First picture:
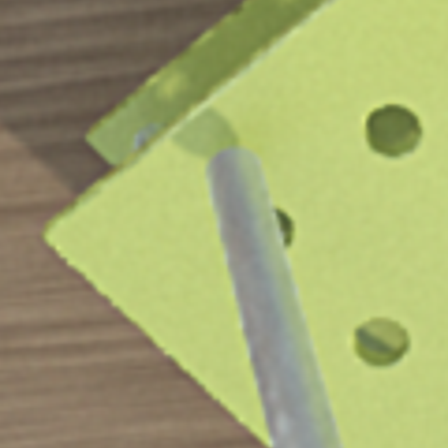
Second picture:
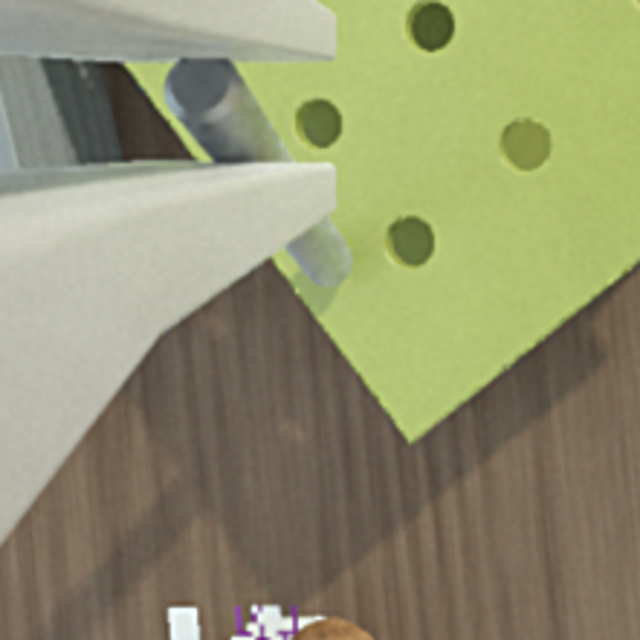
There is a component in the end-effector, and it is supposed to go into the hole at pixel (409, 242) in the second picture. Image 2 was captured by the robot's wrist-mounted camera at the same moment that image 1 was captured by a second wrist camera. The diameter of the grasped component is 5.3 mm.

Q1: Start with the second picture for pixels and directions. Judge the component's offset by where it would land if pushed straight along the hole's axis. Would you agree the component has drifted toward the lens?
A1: No
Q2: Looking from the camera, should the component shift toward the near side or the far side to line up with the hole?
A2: Near side
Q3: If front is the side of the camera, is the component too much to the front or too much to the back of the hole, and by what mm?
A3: Too much to the back, 9 mm.
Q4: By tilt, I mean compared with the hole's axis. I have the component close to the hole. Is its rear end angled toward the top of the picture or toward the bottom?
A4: Top
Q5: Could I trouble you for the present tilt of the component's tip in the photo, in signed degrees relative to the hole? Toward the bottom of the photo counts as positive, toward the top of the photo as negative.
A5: +13°
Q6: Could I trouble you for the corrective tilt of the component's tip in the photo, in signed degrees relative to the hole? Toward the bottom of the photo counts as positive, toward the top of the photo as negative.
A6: -13°
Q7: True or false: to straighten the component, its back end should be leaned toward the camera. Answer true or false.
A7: false
